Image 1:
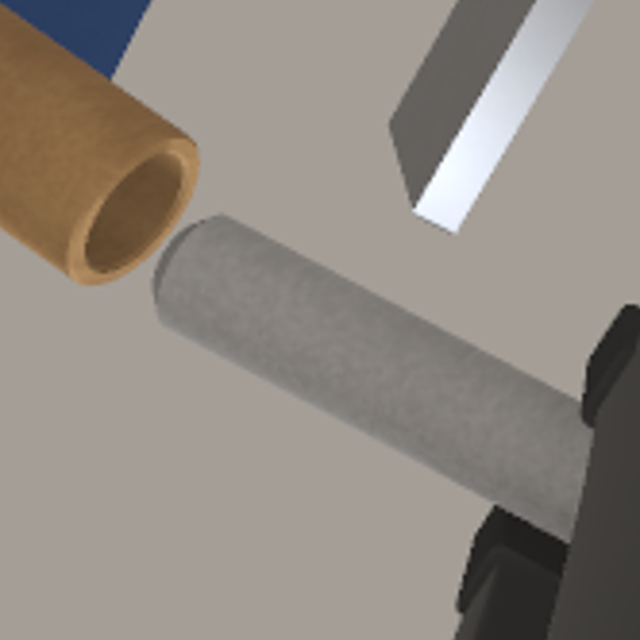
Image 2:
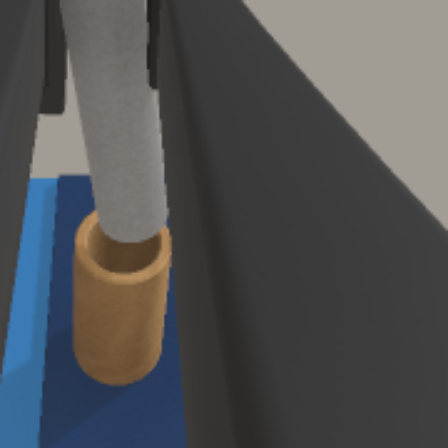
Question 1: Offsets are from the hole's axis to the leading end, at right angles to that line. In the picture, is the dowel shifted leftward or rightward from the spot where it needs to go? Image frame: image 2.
It's shifted rightward.

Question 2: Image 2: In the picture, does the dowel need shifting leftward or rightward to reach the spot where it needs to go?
It needs shifting leftward.

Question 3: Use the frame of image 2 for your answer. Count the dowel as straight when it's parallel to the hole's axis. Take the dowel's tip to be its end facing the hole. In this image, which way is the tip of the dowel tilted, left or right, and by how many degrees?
Right, 8 degrees

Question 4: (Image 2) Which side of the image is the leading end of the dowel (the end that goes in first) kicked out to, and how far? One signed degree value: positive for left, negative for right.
-8°

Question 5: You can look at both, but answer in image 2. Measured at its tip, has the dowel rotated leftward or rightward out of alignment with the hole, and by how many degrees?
Rightward, 8°
